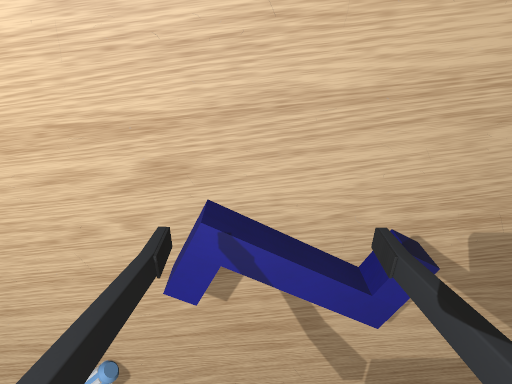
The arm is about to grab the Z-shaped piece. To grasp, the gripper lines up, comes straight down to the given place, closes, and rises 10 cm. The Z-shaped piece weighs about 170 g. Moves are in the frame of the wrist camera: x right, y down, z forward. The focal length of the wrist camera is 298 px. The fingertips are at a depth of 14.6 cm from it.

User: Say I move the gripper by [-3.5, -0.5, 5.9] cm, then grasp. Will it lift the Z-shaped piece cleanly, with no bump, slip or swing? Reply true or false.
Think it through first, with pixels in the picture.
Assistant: Open fingertips: [144, 216] and [288, 217]
Their height above the table: 1.2 cm
Way in: clear.
The fingers overlap it by 1.9 cm from their tips.
They meet a corner or a slope.
That's too steep for friction to hold.
Answer: false
